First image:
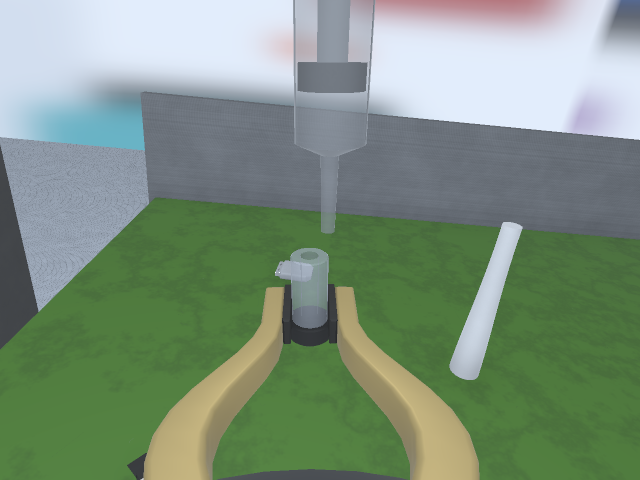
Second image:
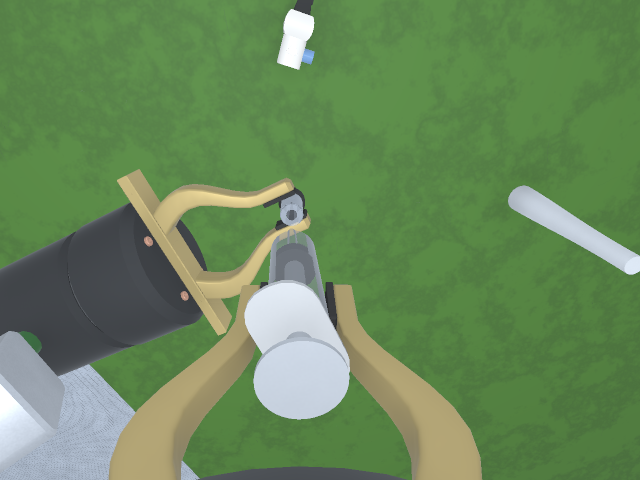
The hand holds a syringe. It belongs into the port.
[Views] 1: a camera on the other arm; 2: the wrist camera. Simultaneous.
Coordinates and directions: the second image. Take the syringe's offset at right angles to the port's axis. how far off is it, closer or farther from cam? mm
farther, 5.6 mm

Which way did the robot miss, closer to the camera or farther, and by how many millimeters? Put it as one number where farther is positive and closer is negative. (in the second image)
+5.6 mm

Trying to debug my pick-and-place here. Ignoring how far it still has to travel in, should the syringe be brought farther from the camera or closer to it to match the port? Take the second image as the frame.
Closer
